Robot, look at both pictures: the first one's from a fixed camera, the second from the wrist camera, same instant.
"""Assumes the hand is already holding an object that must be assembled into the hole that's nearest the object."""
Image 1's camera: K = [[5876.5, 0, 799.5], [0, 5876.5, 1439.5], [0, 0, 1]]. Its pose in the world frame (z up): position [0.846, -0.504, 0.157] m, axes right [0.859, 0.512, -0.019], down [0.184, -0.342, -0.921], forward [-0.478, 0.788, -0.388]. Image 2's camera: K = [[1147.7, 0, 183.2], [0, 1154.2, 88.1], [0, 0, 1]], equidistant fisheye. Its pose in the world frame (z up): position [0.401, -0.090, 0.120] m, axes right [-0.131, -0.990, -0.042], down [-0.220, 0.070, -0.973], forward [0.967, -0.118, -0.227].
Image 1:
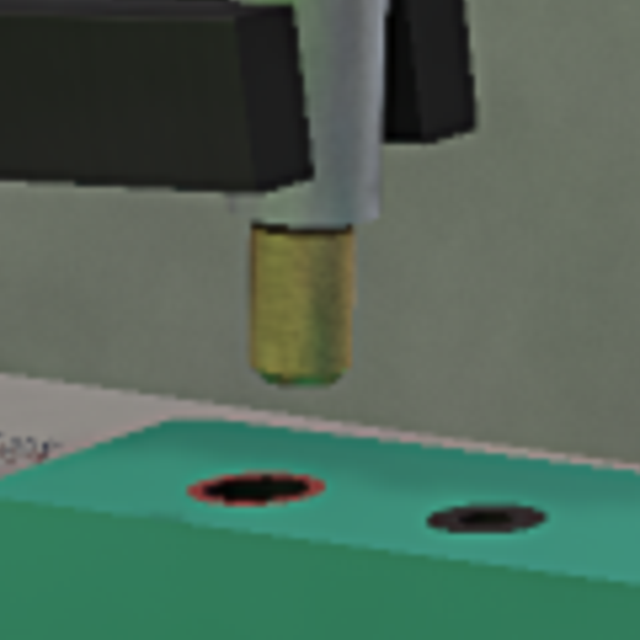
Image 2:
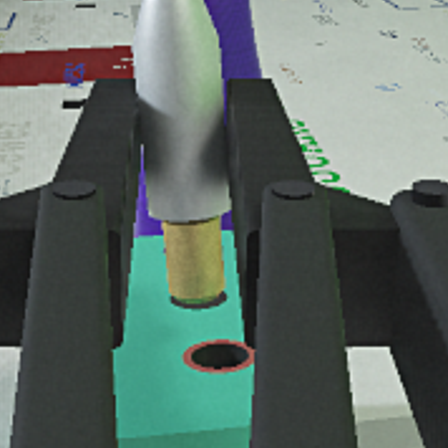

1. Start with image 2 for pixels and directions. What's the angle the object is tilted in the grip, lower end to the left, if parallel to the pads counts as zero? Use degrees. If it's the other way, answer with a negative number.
-5
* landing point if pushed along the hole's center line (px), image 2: (199, 349)
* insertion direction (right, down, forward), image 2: [0.04, 0.97, 0.23]
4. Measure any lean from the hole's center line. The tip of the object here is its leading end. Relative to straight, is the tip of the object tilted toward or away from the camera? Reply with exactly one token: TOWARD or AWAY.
TOWARD
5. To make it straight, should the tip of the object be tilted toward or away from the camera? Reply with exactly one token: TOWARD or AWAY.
AWAY
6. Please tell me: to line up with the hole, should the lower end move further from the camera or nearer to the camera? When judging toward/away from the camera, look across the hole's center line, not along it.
nearer
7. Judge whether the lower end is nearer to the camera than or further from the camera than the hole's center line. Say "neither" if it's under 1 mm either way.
further
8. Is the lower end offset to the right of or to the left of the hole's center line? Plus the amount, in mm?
left, 3 mm
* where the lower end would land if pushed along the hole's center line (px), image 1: (304, 486)
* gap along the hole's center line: 9 mm
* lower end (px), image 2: (197, 296)
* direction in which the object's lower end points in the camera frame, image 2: [0.09, 0.98, 0.17]
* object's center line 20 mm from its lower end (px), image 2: (186, 169)
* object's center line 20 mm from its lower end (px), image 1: (304, 137)
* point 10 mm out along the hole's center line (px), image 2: (217, 296)
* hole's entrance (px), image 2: (219, 356)
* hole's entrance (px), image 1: (256, 489)
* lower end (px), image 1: (299, 379)
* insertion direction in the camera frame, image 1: [0.02, 0.92, 0.39]
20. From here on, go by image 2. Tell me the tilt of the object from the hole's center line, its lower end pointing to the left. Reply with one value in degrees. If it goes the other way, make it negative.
-3
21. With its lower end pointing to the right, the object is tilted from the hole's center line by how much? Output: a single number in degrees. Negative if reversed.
+3
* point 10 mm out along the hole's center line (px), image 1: (250, 370)
